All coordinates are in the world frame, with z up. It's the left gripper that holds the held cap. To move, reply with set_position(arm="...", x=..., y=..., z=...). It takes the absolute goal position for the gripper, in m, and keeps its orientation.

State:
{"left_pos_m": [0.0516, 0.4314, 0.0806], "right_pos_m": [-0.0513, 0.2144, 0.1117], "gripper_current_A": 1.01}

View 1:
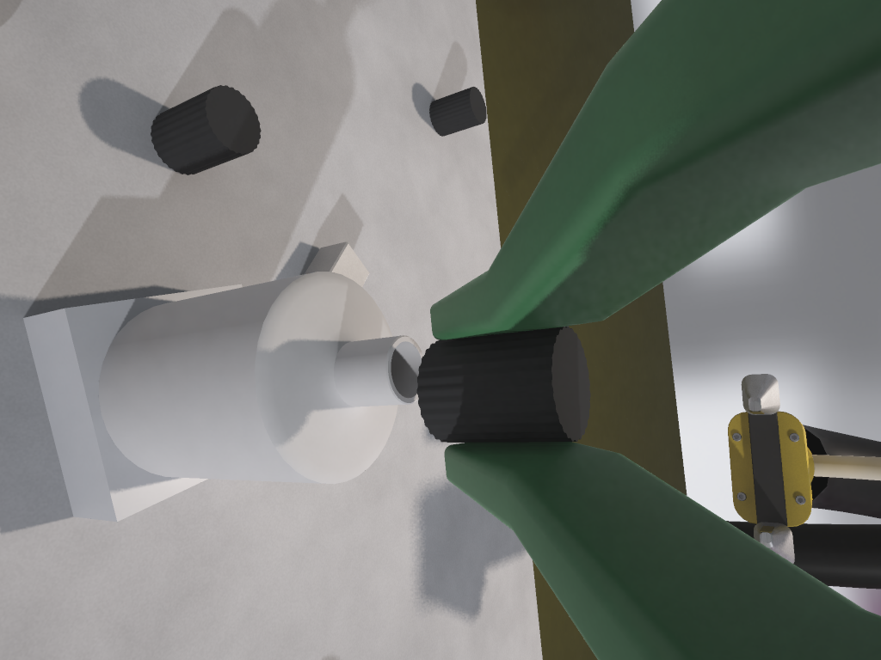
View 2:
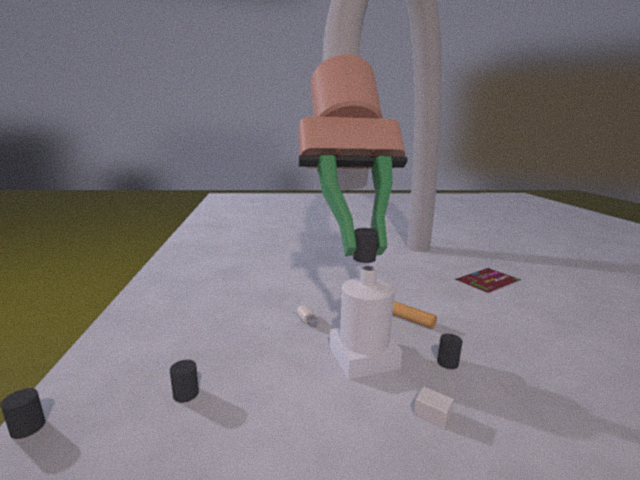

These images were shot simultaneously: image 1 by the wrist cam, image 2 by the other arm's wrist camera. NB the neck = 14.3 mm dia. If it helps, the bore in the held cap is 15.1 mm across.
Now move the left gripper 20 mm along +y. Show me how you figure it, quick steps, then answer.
Now at [0.0516, 0.4314, 0.0806]
Move by [0.0000, 0.0200, 0.0000]
x: 0.0516 + 0.0000 = 0.0516
y: 0.4314 + 0.0200 = 0.4514
z: 0.0806 + 0.0000 = 0.0806
Answer: set_position(arm="left", x=0.0516, y=0.4514, z=0.0806)
